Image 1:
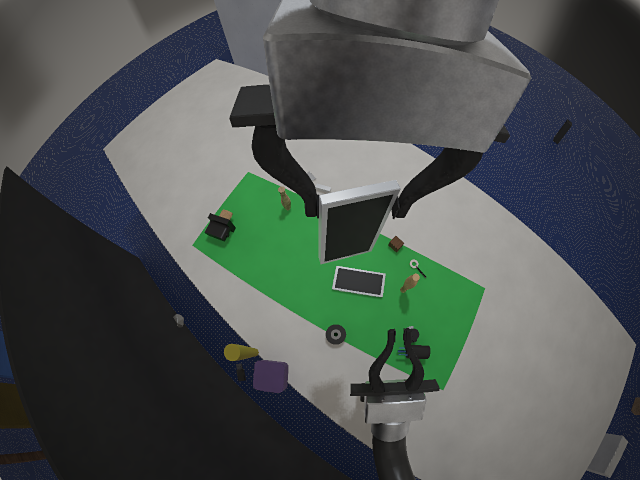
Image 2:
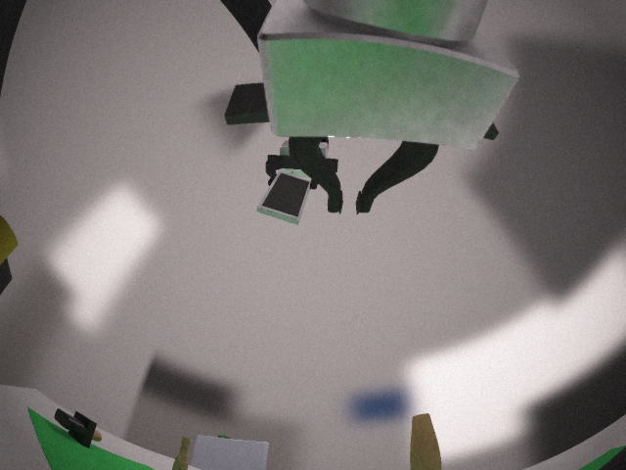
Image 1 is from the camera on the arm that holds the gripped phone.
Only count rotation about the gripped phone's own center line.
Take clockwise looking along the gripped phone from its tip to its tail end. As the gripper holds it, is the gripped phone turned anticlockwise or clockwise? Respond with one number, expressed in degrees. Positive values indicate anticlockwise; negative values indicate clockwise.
-15
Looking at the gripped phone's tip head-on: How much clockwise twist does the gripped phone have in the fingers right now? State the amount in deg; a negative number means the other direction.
15
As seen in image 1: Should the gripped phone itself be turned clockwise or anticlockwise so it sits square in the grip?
Clockwise
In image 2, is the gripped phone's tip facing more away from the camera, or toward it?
Toward
